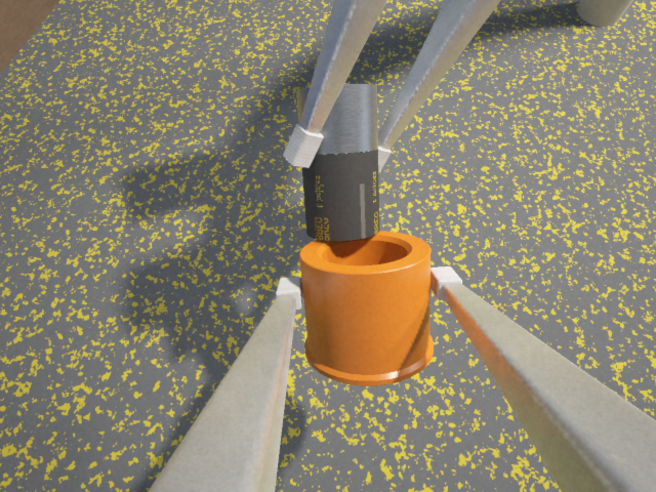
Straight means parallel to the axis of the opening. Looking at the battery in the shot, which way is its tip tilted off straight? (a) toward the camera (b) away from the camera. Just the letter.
a

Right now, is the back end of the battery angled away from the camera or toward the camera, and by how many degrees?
Away from the camera, 2 degrees

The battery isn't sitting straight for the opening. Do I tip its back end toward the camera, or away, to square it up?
Toward

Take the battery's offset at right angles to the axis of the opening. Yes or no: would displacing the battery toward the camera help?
Yes

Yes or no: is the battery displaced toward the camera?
No

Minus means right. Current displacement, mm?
8.5 mm

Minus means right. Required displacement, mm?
-8.5 mm

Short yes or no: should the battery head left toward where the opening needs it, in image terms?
No
